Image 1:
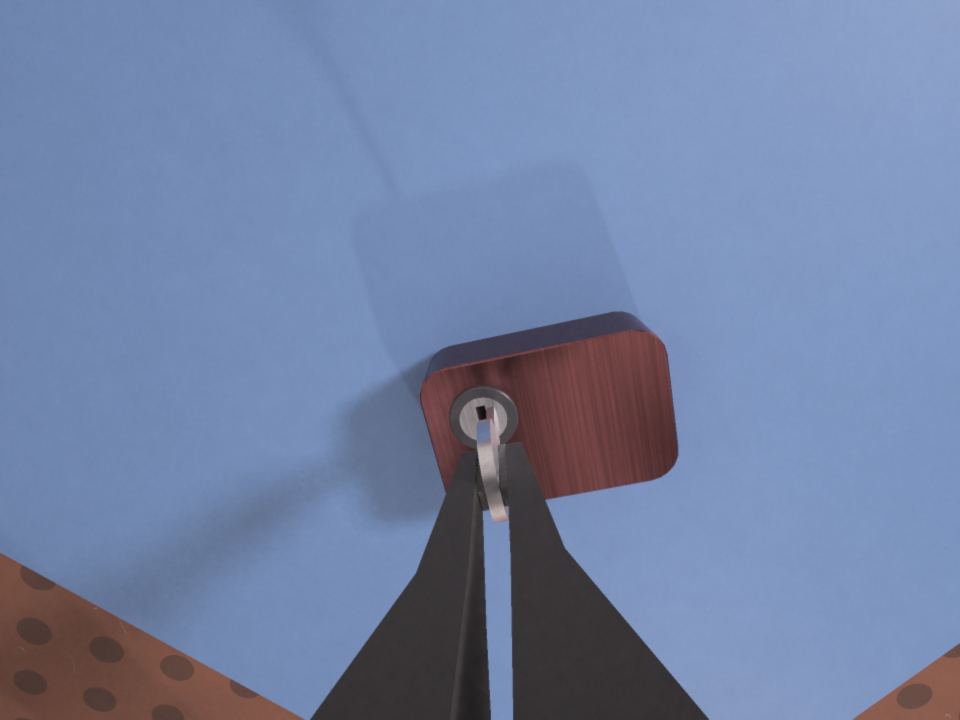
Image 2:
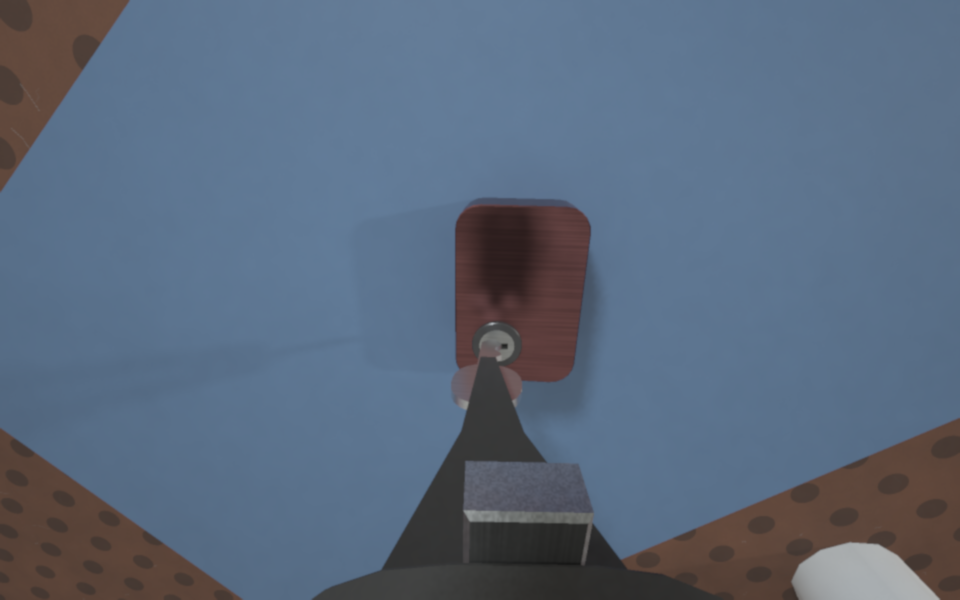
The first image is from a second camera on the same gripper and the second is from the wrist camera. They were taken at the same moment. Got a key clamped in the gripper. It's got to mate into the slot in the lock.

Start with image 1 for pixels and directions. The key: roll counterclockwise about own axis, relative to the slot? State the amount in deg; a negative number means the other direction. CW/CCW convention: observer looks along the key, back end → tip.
0

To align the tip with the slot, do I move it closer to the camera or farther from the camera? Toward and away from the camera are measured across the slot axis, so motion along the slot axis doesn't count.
Farther

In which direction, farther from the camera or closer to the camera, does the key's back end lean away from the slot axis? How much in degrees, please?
Closer, 2°

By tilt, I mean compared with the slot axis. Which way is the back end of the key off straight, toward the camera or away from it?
Toward the camera, by 2°.

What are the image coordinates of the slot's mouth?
(483, 419)

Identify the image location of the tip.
(493, 416)

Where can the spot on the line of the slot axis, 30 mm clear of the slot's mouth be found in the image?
(481, 470)

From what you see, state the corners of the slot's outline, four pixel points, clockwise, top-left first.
(475, 406), (484, 405), (491, 432), (482, 433)

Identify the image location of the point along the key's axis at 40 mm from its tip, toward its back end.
(493, 486)

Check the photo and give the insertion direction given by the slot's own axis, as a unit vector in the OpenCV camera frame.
[0.02, -0.32, 0.95]

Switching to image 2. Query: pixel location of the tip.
(492, 341)

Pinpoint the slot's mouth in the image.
(496, 346)

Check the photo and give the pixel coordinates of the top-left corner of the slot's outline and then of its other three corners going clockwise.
(485, 342), (508, 343), (507, 349), (485, 348)

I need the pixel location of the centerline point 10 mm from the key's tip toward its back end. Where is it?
(490, 353)

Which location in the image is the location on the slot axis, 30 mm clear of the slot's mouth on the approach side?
(495, 387)

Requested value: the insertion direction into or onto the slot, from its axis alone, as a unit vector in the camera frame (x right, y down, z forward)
[0.07, -0.37, 0.93]

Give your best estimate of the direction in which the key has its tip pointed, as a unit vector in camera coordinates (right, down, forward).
[0.10, -0.37, 0.92]

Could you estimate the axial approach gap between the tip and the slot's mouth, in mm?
3.1 mm

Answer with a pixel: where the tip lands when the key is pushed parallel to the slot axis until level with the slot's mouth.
(492, 338)

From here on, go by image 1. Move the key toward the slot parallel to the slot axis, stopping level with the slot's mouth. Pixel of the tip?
(493, 412)

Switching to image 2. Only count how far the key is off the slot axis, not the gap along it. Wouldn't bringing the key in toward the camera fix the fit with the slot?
No

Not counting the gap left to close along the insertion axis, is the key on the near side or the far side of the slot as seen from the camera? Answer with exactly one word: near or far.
near

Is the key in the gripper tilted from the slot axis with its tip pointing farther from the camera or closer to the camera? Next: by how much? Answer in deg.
0°
